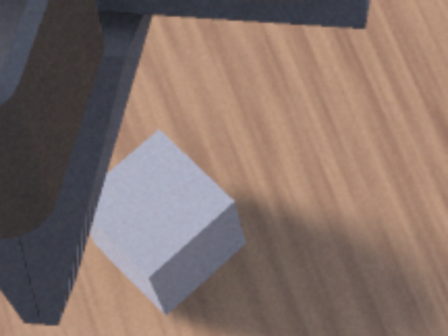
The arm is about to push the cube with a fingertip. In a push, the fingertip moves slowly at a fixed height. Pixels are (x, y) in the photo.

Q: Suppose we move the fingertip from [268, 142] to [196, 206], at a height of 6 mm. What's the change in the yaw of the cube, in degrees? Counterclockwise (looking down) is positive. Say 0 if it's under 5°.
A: 0
